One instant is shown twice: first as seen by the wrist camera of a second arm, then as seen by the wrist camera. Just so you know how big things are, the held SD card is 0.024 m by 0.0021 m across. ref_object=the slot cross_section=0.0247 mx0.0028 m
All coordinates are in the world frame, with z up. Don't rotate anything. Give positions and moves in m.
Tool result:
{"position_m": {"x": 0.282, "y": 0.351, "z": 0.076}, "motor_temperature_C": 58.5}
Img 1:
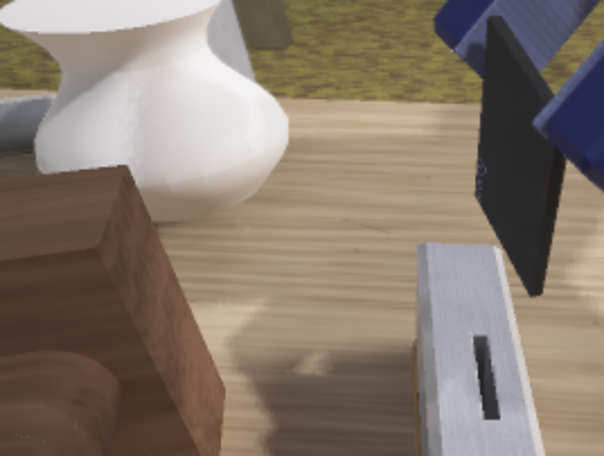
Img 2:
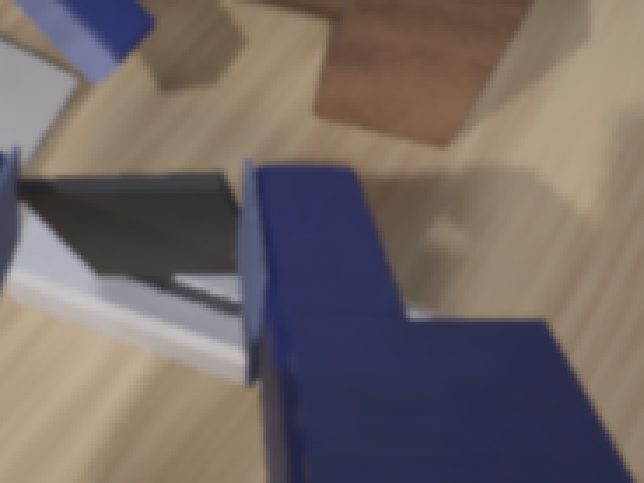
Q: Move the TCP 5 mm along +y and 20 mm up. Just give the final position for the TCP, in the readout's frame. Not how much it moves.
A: {"x": 0.282, "y": 0.356, "z": 0.096}
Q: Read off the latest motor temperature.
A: 58.5 C
